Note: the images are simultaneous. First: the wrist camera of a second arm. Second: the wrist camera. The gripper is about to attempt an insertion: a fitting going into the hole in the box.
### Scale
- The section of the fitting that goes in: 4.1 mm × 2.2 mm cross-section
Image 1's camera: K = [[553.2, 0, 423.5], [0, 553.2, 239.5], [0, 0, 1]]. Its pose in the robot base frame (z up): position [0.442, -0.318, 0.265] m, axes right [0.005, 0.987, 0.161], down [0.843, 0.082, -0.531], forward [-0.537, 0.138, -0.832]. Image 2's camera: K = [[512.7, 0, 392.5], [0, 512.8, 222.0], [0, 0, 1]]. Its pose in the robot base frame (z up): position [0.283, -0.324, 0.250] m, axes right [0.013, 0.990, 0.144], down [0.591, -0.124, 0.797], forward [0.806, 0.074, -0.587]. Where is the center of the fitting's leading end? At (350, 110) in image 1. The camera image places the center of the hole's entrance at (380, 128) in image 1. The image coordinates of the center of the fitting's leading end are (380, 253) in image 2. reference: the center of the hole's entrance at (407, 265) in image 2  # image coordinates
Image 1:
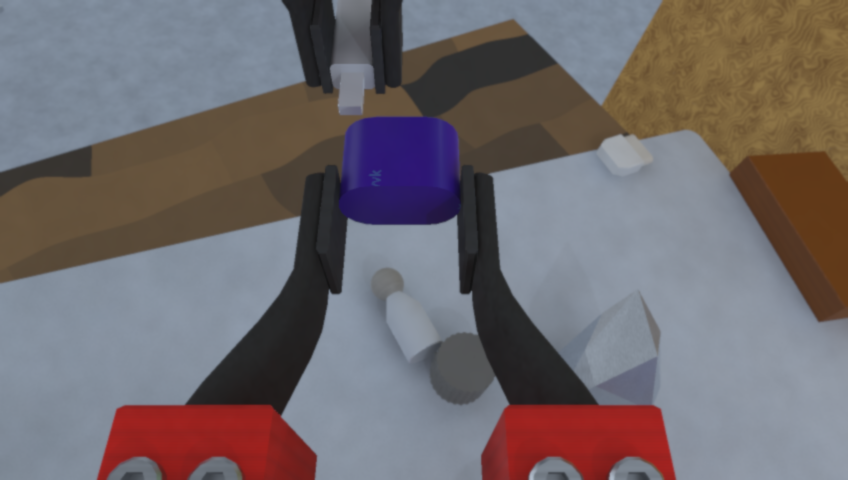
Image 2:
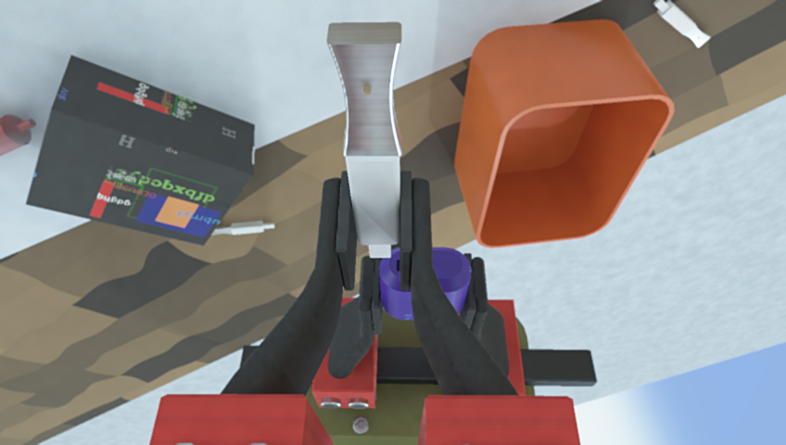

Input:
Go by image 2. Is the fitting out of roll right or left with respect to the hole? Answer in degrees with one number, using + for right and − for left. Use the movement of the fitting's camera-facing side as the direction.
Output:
+1
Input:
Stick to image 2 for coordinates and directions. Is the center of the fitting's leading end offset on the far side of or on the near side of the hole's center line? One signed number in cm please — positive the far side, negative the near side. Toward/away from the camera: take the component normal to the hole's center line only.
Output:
+0.04
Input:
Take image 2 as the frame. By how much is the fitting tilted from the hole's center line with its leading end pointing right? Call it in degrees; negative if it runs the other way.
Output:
0
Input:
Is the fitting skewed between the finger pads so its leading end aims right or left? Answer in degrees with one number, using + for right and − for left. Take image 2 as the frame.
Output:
0
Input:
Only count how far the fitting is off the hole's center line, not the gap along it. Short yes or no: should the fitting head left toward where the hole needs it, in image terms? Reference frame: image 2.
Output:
No
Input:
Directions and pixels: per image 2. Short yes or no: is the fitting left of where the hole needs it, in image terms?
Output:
Yes
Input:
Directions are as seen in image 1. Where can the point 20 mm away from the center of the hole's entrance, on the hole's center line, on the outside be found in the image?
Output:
(384, 49)
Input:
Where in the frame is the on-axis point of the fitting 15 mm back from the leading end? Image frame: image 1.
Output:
(355, 52)
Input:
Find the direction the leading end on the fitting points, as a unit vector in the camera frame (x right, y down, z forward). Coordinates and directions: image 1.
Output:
[0.01, 0.87, -0.50]
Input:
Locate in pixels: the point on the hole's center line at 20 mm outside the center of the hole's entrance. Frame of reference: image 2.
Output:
(409, 208)
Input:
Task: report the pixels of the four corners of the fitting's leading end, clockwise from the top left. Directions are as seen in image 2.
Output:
(370, 248), (390, 248), (390, 257), (370, 257)
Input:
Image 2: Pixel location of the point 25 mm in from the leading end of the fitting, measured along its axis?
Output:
(374, 174)
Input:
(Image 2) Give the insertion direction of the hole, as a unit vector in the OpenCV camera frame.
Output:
[0.01, 0.57, 0.82]
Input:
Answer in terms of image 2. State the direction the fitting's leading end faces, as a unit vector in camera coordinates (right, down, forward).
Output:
[0.02, 0.56, 0.83]
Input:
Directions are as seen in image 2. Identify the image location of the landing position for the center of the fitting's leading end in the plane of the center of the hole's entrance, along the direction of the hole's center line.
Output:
(381, 264)
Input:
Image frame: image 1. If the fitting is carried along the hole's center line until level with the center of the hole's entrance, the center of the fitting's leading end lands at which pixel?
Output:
(348, 129)
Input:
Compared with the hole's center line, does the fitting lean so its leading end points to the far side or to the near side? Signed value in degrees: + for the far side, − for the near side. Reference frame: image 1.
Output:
+1
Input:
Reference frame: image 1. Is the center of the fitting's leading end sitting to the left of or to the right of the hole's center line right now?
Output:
Left
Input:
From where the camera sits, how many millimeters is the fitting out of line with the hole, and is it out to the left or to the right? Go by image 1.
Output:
5.4 mm, to the left
